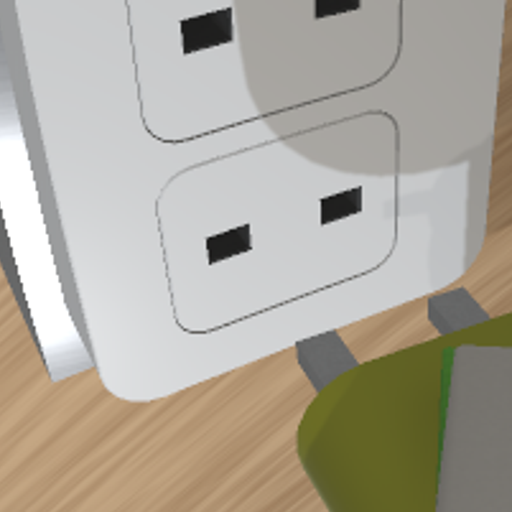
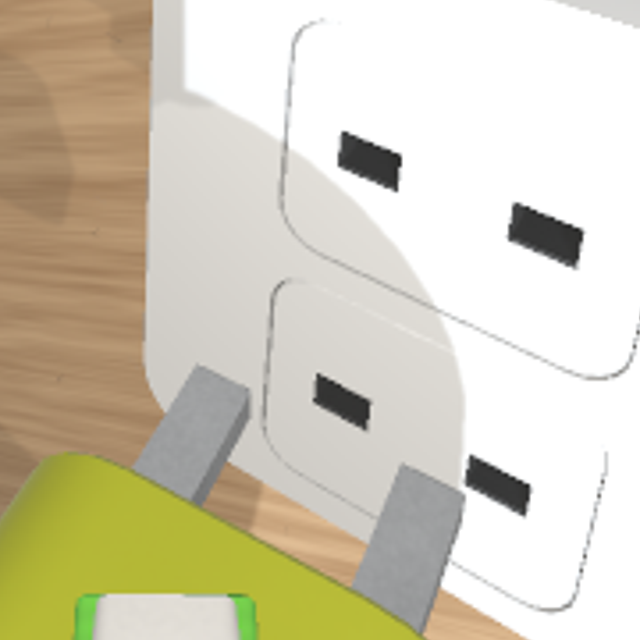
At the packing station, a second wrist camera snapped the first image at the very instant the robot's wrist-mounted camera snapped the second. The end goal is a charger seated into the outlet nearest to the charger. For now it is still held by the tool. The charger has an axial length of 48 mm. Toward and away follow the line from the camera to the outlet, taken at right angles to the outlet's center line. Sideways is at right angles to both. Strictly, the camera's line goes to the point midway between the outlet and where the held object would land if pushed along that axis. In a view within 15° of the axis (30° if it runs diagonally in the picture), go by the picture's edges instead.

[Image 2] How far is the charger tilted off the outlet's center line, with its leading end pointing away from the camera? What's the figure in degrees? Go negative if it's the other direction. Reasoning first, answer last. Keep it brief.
If it were straight, the charger would be seen about 54° from end-on
It's seen about 56° from end-on
Its tail end leans 56 - 54 = 2° away from the camera, so its leading end points toward the camera
So: -2

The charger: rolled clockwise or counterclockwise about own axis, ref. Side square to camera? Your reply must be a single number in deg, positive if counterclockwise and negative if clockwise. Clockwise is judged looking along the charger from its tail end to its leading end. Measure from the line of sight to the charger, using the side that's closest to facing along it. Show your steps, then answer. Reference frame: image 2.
Across its leading end, its midline runs from (198, 374) to (465, 504)
Square to the camera, that would run from (201, 354) to (458, 524)
So it's rolled about 13° counterclockwise
So: +13

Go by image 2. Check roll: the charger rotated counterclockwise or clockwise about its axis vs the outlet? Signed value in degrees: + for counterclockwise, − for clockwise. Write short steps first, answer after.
Across its leading end, its midline runs from (198, 374) to (465, 504)
Matched to the outlet, that would run from (198, 374) to (465, 504)
So it's rolled about 0°
So: 0

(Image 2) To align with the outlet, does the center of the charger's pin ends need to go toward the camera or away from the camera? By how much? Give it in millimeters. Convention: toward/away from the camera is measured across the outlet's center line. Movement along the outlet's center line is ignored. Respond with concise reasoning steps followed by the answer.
Image 2: leading end at (324, 436), outlet at (453, 196)
Image 1: leading end at (380, 321), outlet at (285, 224)
Let g be the gap along the axis, d the offset away from image 2's camera, and s the offset to the right in image 2
s ≈ 1.2 mm
In image 2 it looks 26.3 mm out along the axis: 0.68 g + 0.74 d = 26.3
In image 1 it looks 20.7 mm out along the axis: 0.68 g - 0.53 d - 0.5 s = 20.7
Solving: g = 34.4 mm, d = 3.9 mm
So: 3.9 mm toward

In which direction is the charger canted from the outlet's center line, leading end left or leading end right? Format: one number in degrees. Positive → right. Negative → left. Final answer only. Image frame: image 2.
-4

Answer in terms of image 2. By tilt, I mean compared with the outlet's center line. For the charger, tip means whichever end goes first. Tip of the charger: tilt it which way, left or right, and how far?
4° to the right
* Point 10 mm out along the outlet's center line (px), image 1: (311, 255)
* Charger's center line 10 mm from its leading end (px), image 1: (409, 359)
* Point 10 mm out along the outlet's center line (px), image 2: (422, 248)
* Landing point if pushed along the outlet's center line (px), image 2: (449, 224)
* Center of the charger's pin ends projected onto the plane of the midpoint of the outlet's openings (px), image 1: (284, 204)

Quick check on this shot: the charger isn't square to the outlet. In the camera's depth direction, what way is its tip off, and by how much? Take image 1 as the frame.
Away from the camera, 5°

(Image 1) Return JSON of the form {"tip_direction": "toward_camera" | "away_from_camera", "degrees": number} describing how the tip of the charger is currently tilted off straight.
{"tip_direction": "away_from_camera", "degrees": 5}
